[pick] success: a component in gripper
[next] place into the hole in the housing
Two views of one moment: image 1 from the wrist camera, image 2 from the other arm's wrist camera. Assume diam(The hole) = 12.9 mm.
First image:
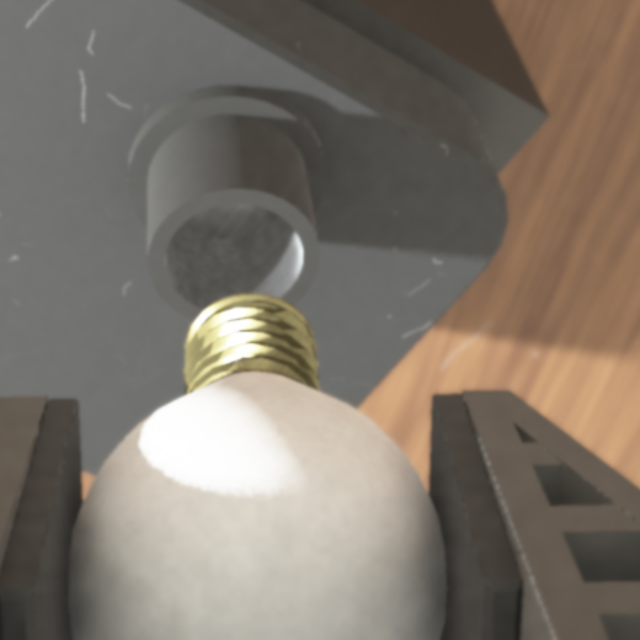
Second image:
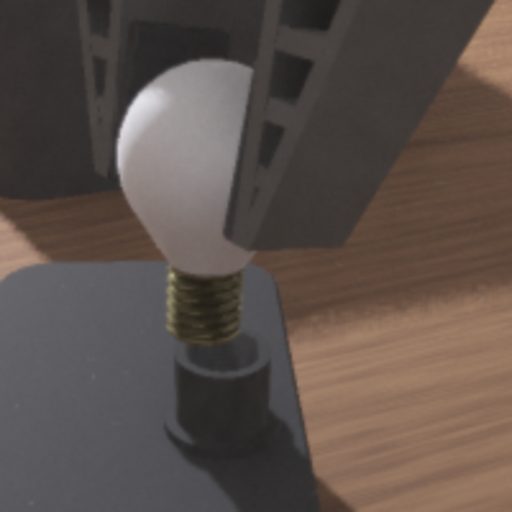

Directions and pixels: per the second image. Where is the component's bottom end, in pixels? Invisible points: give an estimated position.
(203, 330)
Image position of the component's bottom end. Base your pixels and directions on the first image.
(250, 343)
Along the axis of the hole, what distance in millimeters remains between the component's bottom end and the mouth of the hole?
6 mm
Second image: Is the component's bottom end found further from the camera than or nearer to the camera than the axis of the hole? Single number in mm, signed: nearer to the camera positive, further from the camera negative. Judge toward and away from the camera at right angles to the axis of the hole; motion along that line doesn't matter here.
+4
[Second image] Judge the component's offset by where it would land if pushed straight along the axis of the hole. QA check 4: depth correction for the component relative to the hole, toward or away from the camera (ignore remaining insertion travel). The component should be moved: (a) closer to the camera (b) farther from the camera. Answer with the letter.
b
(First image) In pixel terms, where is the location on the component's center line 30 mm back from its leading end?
(258, 597)
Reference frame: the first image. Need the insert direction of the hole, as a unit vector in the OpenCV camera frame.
[-0.08, -0.50, 0.86]
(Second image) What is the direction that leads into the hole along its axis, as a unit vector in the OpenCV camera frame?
[0.00, 0.81, 0.59]
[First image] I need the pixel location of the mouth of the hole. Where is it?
(234, 260)
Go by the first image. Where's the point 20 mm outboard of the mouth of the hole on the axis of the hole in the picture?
(247, 413)
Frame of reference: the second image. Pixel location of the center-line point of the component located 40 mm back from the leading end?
(216, 72)
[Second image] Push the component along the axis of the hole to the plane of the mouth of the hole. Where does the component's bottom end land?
(203, 362)
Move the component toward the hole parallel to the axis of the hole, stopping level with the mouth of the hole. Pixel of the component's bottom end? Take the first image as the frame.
(246, 300)
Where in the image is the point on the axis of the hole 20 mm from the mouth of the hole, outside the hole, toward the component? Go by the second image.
(224, 240)
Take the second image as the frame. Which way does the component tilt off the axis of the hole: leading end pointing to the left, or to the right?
Left
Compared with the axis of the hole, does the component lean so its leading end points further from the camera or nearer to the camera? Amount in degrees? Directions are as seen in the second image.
Nearer, 5 degrees
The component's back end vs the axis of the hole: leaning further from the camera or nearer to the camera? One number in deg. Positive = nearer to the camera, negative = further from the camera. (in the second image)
-5
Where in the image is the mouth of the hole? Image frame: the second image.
(222, 350)
